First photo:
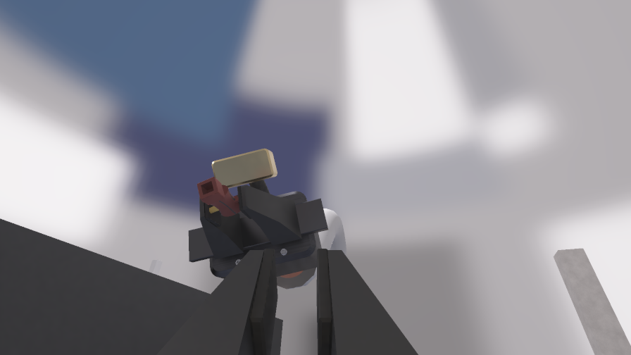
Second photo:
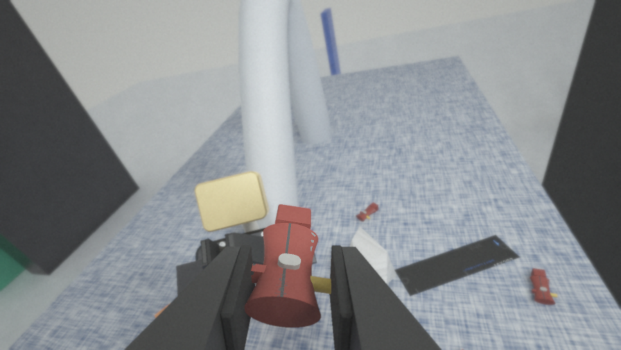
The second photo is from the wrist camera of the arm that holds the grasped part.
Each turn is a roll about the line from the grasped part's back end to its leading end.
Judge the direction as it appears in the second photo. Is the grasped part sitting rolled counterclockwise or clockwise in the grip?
clockwise

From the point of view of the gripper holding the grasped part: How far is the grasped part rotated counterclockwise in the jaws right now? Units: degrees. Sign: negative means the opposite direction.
-10

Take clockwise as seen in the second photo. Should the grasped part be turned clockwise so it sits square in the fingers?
no

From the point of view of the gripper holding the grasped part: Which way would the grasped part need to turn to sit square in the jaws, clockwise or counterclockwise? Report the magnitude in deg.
10° counterclockwise

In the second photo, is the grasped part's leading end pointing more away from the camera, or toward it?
away
